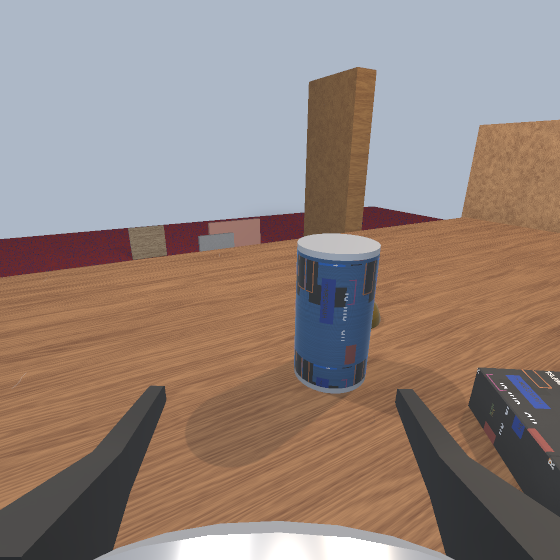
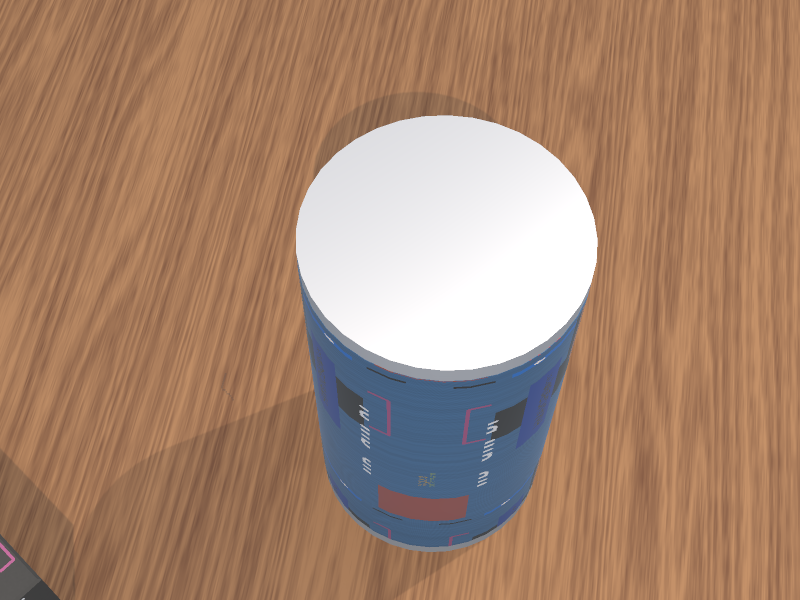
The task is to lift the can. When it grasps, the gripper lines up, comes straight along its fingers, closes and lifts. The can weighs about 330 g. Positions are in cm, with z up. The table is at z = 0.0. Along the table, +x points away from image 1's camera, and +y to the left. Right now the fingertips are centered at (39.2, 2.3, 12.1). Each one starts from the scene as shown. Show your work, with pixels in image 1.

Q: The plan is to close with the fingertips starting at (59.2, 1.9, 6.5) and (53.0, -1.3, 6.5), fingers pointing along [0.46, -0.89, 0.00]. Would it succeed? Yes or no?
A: Open fingertips: (284, 296) and (328, 330)
Their height above the table: 6.5 cm
Way in: clear.
The fingers overlap it by 0.5 cm from their tips.
They meet a corner or a slope.
That's too steep for friction to hold.
Answer: No

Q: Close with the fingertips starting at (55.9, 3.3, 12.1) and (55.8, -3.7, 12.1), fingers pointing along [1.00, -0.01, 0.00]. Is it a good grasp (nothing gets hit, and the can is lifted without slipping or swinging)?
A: Open fingertips: (267, 248) and (358, 248)
Their height above the table: 12.1 cm
Way in: a finger hits the can at (363, 253).
Answer: No
